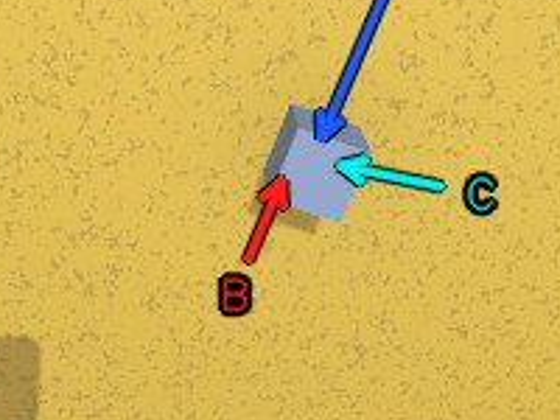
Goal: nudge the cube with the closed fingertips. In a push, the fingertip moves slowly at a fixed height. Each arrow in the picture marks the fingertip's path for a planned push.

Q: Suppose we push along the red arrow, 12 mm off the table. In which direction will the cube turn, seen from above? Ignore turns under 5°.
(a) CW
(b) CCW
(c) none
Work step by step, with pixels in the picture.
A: The push goes from [248, 259] to [281, 181].
In the picture, it goes mostly up.
The center of mass is at [315, 162].
The push's line passes left of the center of mass.
Pushing up, left of the center of mass, turns it clockwise.
Answer: a
